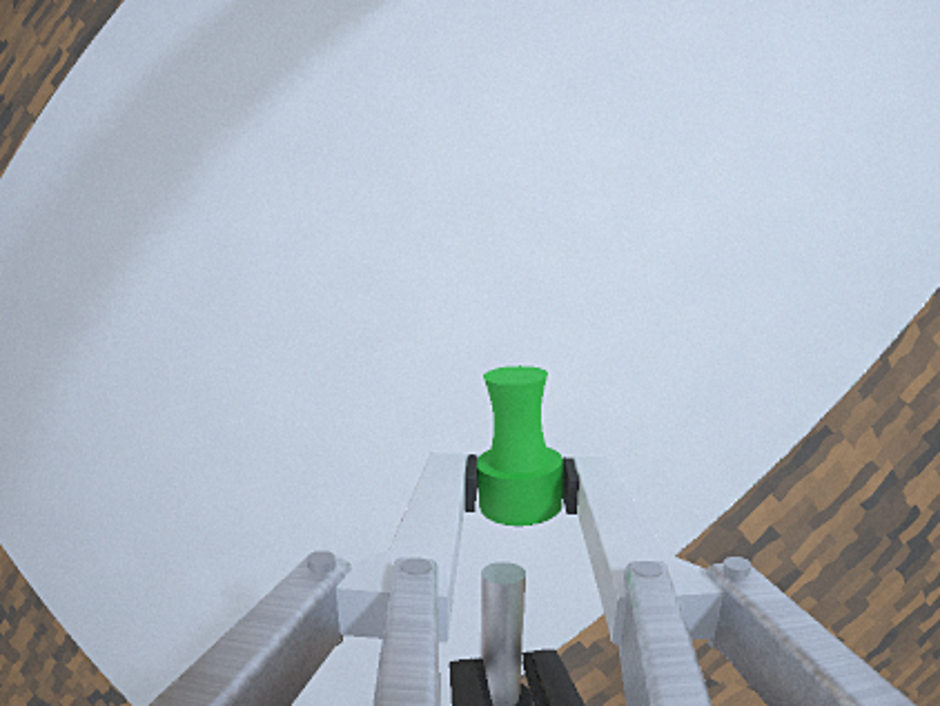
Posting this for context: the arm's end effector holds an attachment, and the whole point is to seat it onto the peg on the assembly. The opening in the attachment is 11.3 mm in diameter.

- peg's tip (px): (503, 572)
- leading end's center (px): (521, 505)
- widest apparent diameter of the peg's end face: 44 px
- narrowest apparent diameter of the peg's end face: 22 px
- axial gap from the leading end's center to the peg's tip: 12.2 mm
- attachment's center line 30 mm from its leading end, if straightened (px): (525, 387)
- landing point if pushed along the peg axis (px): (519, 548)
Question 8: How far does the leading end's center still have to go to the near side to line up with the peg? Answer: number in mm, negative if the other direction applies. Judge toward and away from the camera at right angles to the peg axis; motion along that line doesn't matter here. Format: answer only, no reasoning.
+12.4
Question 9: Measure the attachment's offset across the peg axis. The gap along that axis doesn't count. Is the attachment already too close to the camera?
No
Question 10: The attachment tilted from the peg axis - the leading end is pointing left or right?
right
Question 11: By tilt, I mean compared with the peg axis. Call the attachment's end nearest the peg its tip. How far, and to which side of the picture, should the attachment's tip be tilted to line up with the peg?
4.2° to the left
